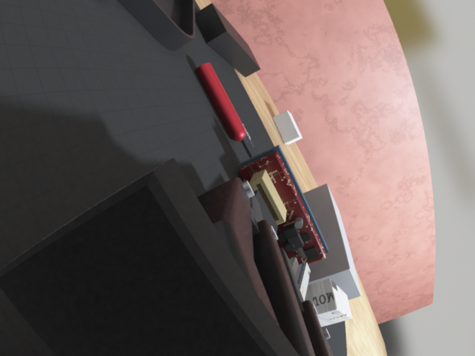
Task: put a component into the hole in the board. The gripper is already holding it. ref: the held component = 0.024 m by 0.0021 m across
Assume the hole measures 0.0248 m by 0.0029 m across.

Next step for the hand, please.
It's lined up and straight, so push it straight in.

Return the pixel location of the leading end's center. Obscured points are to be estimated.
(266, 208)

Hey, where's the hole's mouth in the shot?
(267, 202)

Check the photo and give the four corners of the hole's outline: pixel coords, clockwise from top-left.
(255, 185), (259, 183), (279, 219), (274, 221)

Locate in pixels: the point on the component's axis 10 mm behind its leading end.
(264, 217)

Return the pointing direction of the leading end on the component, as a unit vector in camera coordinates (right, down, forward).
[0.22, -0.34, 0.91]

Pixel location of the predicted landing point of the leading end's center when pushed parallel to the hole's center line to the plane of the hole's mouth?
(268, 203)

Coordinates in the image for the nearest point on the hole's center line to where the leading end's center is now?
(266, 208)
